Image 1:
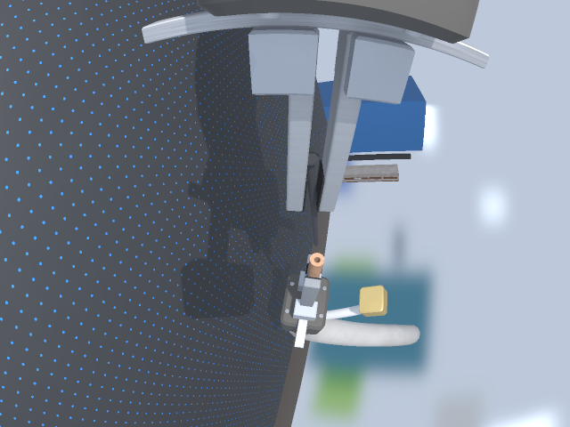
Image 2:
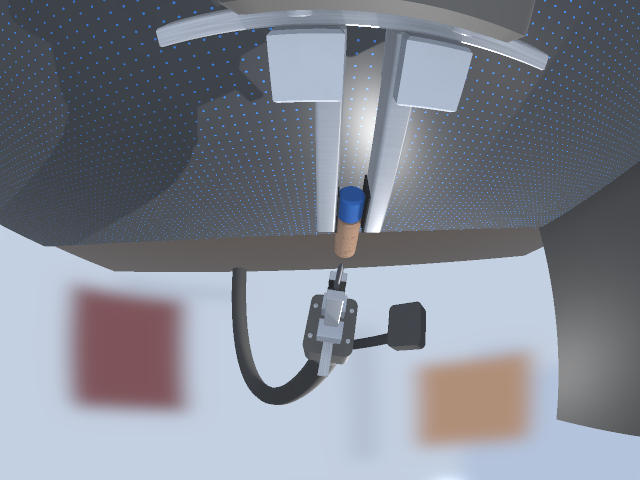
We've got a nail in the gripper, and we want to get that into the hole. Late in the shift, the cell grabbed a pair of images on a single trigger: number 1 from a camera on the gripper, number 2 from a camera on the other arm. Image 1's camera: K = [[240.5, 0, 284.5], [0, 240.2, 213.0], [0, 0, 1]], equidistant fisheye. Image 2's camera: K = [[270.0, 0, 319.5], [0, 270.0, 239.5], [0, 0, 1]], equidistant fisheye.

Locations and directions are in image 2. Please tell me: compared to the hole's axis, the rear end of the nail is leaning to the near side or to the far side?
Far side
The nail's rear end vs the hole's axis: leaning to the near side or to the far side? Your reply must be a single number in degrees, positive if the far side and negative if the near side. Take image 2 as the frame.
8
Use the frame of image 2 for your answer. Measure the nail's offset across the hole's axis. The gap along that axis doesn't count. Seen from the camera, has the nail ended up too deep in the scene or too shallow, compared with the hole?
Too deep
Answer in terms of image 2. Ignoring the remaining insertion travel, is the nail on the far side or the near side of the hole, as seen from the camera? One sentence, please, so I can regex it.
It is on the far side.
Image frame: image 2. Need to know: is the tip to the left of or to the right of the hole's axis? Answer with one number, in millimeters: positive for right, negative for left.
-0.5
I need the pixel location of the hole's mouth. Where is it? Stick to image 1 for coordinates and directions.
x=317, y=259
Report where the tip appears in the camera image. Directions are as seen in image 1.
x=316, y=246
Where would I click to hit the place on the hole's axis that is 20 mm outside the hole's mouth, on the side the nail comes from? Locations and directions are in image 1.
x=320, y=246
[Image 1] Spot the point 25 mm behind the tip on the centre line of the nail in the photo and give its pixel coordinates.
x=314, y=225
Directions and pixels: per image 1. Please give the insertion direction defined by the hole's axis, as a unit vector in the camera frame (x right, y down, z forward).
[0.01, 0.59, 0.81]
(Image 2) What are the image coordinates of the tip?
x=342, y=263
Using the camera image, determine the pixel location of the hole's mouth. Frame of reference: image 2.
x=344, y=249
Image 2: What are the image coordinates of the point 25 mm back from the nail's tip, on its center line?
x=338, y=277
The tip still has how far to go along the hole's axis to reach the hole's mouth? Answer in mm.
19.2 mm
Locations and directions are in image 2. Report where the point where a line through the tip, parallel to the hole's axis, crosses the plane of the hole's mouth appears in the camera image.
x=344, y=244
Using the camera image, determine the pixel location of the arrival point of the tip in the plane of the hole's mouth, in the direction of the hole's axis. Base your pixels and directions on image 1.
x=313, y=258
